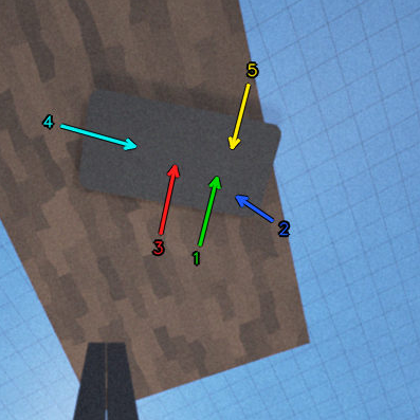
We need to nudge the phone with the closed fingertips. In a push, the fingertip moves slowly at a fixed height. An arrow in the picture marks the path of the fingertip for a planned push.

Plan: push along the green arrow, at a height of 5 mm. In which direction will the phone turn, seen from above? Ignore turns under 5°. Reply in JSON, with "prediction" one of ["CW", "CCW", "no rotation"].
{"prediction": "CCW"}
